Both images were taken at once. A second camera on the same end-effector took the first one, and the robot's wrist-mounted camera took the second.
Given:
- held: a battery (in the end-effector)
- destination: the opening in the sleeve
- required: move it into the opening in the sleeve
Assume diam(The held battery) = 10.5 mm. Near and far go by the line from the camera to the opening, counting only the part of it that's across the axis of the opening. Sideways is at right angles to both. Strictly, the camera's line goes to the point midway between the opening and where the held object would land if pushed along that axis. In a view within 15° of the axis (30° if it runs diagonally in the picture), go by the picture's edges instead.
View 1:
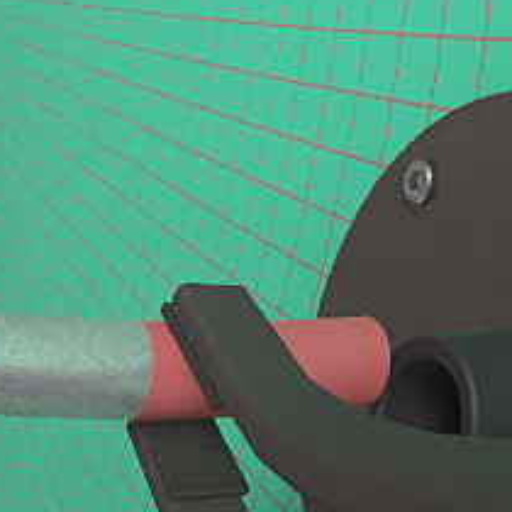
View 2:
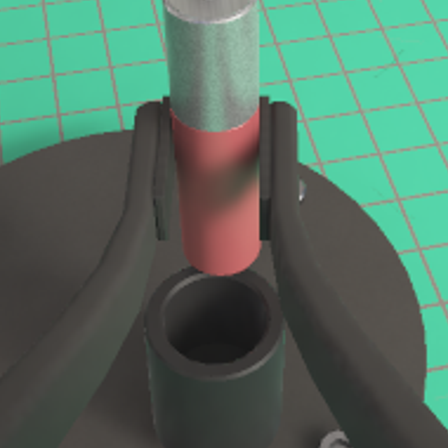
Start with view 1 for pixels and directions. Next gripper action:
Shift the battery 7.1 mm toward the bottom of the picture and 8.1 mm to the near side. Then slide it straight in.
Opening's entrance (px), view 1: (416, 420)
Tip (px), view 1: (365, 361)
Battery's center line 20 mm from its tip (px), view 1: (201, 370)
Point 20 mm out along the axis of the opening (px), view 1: (245, 435)
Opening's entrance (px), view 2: (214, 316)
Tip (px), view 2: (221, 245)
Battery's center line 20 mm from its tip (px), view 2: (217, 143)
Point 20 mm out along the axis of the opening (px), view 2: (212, 216)
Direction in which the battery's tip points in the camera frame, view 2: [0.00, 0.73, 0.68]
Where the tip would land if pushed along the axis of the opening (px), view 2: (221, 250)
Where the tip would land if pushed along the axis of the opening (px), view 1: (372, 361)
